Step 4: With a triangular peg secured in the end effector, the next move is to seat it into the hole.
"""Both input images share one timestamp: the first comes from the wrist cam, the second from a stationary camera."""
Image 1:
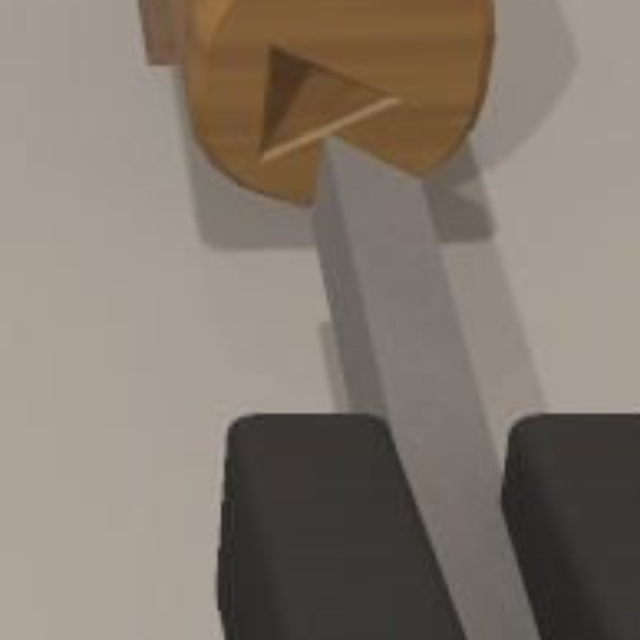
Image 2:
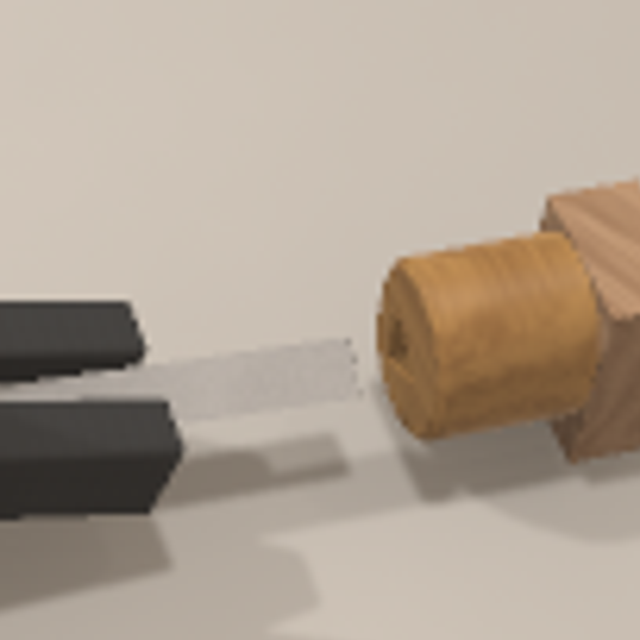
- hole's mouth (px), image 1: [310, 103]
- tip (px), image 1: [351, 174]
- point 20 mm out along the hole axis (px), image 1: [359, 304]
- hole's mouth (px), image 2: [398, 349]
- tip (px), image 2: [350, 369]
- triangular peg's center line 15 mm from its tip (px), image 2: [244, 384]
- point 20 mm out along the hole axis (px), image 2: [258, 376]
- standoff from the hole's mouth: 8 mm
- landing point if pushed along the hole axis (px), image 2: [402, 359]
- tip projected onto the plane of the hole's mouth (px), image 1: [332, 103]

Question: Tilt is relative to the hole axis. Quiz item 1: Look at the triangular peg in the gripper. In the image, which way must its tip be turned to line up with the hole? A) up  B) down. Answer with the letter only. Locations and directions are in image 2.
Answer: A

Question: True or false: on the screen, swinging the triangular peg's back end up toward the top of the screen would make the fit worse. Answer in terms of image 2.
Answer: True

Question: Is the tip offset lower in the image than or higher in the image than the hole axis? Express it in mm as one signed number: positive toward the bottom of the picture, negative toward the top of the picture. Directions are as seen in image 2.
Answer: 1

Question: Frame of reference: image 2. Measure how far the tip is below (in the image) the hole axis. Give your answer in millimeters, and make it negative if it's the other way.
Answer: 1

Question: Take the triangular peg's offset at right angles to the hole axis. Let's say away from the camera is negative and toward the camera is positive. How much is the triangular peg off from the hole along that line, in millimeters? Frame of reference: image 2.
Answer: +1 mm

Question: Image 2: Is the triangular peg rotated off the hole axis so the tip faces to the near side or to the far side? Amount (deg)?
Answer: 1° to the far side
